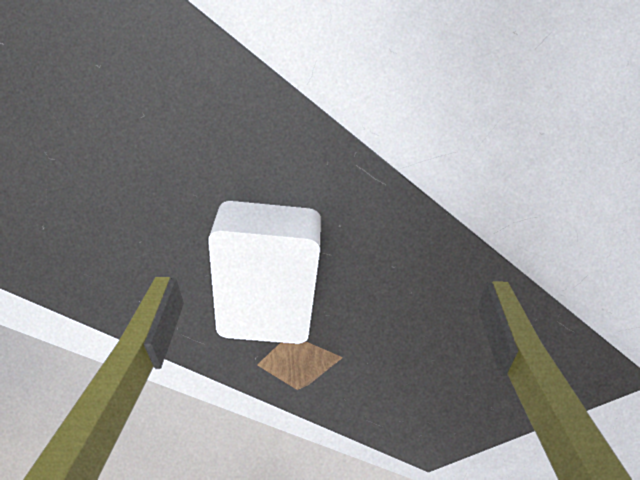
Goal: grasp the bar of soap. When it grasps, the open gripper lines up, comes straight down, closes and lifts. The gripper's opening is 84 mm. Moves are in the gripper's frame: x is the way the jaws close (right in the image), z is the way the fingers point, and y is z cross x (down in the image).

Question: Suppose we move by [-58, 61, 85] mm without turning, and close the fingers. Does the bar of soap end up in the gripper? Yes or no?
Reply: No

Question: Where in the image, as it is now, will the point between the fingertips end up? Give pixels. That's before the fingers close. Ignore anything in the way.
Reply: [219, 248]

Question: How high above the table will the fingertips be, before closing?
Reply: 8 mm

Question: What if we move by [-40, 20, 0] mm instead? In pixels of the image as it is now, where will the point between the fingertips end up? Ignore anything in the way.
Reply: [201, 334]

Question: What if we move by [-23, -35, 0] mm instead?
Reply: [231, 188]

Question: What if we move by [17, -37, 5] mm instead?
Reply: [402, 169]

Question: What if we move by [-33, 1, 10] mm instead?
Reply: [220, 266]
